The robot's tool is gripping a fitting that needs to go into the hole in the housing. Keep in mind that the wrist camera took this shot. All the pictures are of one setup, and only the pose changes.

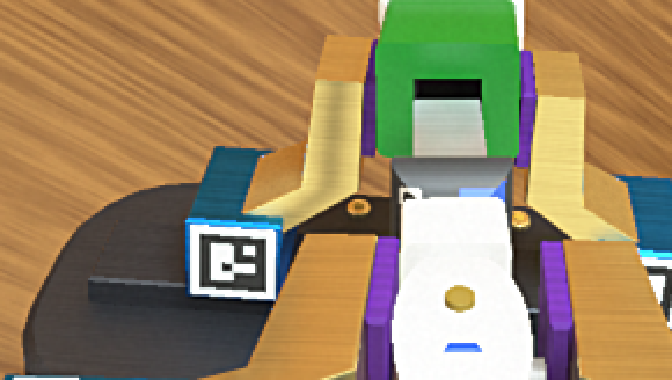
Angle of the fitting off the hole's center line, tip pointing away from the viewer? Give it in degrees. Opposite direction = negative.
0
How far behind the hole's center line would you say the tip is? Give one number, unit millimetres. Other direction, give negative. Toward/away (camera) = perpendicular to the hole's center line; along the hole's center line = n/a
-0.2
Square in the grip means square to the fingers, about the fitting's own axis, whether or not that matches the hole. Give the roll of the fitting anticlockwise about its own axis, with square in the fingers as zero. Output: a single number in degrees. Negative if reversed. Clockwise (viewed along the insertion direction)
0
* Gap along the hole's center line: 7.0 mm

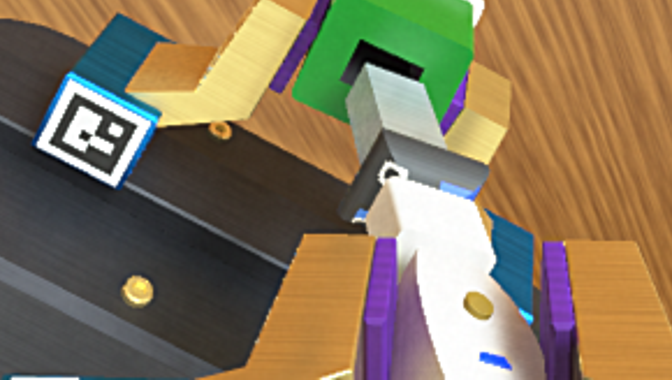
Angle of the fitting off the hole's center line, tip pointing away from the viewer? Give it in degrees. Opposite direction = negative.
-4
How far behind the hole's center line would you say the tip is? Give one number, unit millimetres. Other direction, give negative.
1.4
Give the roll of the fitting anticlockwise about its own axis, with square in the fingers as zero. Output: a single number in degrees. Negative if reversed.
-28
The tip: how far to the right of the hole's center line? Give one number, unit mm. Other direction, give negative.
0.8
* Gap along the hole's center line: 2.6 mm

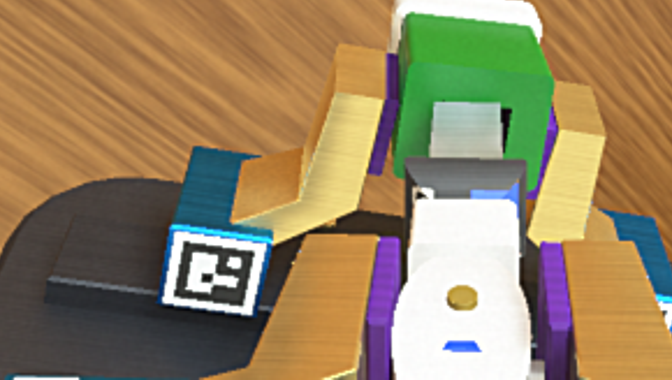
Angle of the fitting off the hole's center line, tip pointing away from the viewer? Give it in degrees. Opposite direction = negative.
2
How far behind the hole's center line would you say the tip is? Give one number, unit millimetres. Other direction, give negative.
-1.6
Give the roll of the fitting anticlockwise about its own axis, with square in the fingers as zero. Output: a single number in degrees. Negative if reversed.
0
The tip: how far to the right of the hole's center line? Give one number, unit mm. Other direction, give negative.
-0.9
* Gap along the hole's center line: 0.7 mm

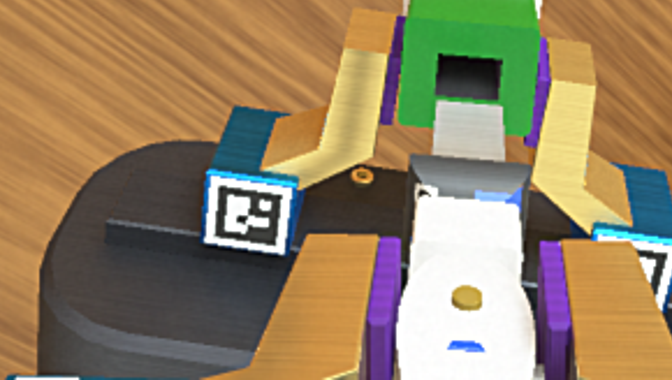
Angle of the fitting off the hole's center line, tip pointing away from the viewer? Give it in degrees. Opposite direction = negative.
0
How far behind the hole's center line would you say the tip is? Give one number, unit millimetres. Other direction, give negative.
0.0
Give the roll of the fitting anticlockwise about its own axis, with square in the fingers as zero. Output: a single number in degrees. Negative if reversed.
-4
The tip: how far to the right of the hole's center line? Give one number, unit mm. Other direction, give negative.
0.0
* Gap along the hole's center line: 17.3 mm

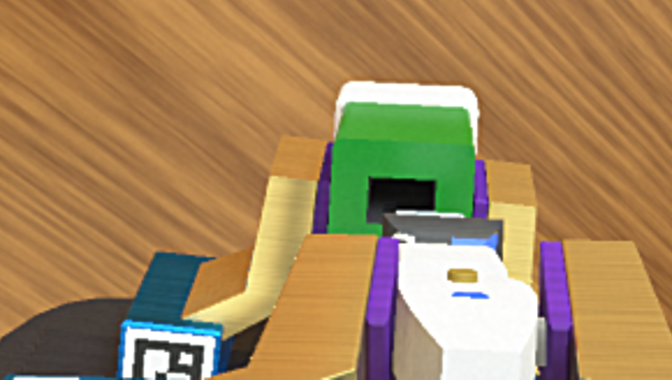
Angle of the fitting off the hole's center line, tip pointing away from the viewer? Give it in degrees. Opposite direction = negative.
13
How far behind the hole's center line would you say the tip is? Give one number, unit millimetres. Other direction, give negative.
1.8
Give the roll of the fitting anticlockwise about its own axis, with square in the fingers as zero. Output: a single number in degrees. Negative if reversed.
-3
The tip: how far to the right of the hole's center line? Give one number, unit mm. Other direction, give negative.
4.5
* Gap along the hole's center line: 8.6 mm
